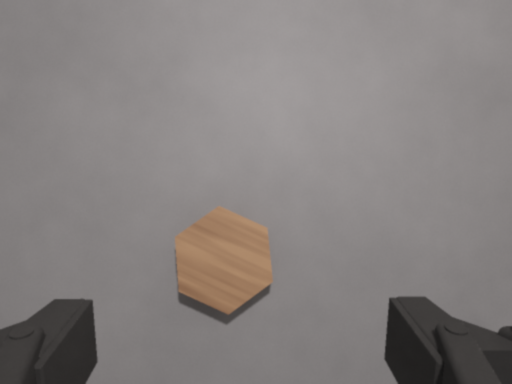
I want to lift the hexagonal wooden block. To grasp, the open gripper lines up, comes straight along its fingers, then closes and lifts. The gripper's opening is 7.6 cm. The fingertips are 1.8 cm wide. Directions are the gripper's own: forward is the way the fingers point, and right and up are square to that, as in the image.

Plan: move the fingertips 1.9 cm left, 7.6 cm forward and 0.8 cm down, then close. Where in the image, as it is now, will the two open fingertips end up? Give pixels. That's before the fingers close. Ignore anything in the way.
(113, 255) and (286, 255)

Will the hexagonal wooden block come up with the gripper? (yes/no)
no
